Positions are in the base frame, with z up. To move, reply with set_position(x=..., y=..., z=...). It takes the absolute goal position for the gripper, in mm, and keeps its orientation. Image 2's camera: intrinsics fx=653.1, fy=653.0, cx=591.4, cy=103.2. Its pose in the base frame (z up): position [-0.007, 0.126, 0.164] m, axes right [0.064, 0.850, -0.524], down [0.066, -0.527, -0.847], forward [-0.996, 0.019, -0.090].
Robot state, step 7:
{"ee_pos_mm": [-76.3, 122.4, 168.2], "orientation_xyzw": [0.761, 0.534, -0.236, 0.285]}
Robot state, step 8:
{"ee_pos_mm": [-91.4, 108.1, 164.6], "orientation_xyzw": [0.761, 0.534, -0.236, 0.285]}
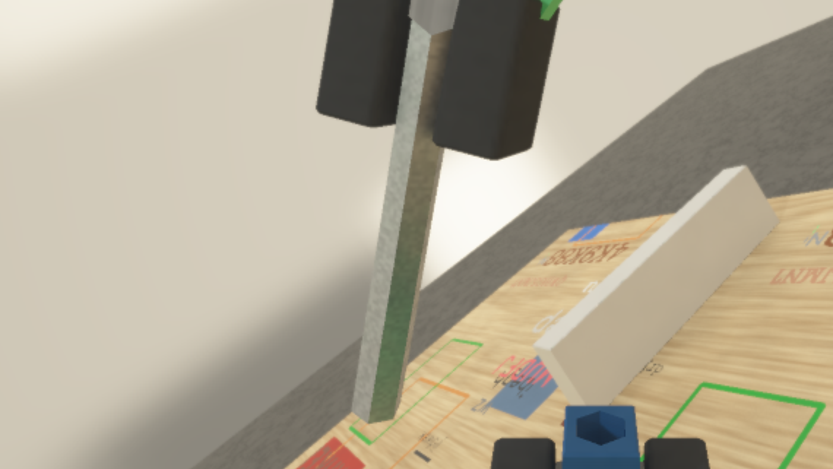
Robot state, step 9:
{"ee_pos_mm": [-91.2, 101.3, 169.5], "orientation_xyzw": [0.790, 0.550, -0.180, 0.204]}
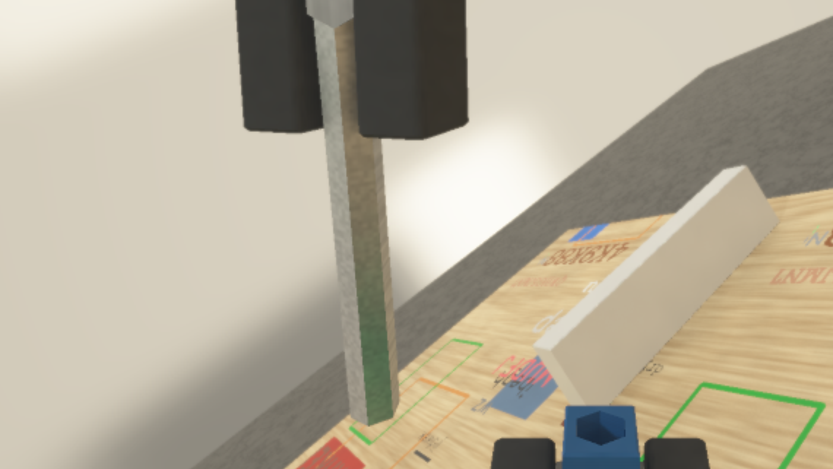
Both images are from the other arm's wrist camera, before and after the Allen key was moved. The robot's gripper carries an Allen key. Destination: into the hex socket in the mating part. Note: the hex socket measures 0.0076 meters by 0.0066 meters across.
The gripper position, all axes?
[-91.2, 101.3, 169.5]
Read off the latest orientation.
[0.790, 0.550, -0.180, 0.204]
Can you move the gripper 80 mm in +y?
set_position(x=-91.2, y=181.3, z=169.5)
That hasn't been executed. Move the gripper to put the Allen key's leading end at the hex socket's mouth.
set_position(x=-86.4, y=127.4, z=152.6)
